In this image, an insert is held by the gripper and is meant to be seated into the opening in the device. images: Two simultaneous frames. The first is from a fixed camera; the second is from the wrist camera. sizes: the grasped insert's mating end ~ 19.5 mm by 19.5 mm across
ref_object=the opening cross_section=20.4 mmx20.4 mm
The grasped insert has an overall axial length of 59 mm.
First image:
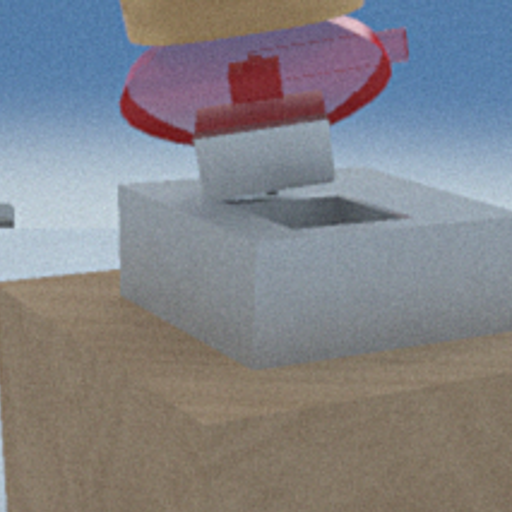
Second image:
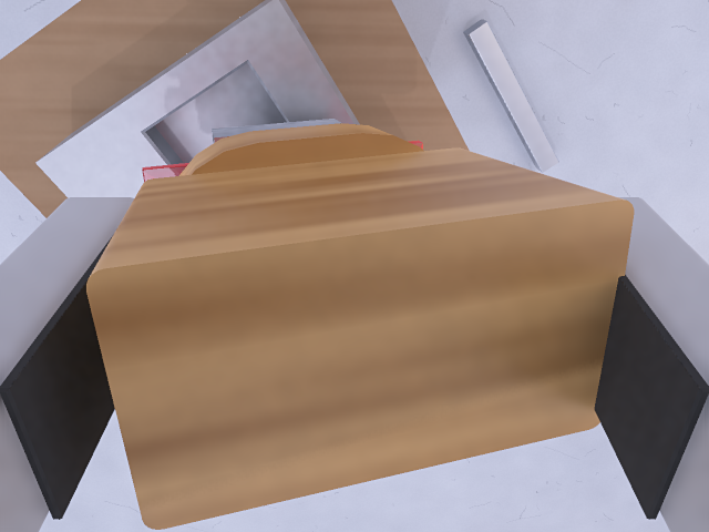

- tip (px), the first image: x=268, y=174
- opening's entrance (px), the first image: x=316, y=209
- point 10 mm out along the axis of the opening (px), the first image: x=319, y=141
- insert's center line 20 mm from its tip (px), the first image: x=248, y=36
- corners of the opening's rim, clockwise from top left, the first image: x=225, y=201, x=336, y=192, x=410, y=217, x=293, y=228
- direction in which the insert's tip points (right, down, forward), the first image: [0.14, 0.84, 0.53]
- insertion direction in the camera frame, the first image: [-0.03, 0.89, 0.45]
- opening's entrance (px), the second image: x=233, y=151
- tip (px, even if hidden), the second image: x=278, y=182
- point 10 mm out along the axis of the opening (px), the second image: x=227, y=170
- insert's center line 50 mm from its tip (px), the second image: x=361, y=314
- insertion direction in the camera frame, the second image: [-0.09, -0.47, 0.88]
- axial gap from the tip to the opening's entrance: 4.2 mm
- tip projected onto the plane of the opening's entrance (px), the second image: x=279, y=173
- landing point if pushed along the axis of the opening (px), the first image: x=268, y=202

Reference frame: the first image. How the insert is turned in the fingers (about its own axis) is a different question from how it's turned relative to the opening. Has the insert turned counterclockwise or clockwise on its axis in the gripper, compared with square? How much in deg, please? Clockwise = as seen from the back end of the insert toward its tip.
counterclockwise, 3°

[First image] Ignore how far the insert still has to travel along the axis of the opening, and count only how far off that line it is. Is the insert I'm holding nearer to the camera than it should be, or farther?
It's farther than it should be.

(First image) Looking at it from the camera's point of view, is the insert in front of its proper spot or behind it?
behind

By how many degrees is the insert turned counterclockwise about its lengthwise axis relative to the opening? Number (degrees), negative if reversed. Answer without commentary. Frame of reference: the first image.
-29

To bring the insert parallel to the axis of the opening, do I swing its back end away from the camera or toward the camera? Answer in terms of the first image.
away

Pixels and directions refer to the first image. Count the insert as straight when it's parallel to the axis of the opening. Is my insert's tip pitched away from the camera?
Yes.

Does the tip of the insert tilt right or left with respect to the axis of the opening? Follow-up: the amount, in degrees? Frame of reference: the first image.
right, 10°

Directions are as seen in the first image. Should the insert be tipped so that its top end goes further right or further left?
right

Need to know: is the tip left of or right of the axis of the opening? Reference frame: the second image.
right

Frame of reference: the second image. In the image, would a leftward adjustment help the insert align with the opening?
Yes
